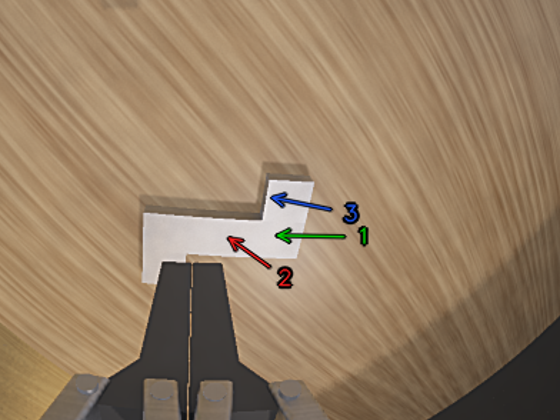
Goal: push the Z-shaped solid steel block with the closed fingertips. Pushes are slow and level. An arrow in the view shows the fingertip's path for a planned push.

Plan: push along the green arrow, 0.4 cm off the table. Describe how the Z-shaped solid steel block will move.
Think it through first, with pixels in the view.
The push goes from [344, 236] to [277, 235].
In the view, it goes mostly left.
The center of mass is at [223, 233].
The push's line passes through the center of mass.
Pushing left, through the center of mass, slides it with almost no turn.
Answer: It slides along with almost no turn.
